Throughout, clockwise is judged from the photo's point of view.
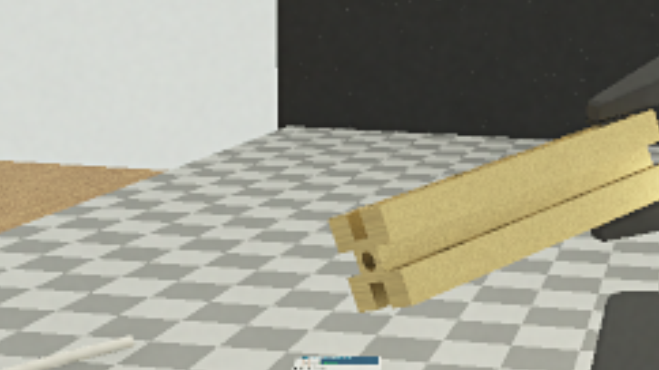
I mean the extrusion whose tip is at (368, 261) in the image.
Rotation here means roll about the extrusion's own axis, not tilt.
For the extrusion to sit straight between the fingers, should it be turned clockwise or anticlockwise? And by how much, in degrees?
23° clockwise
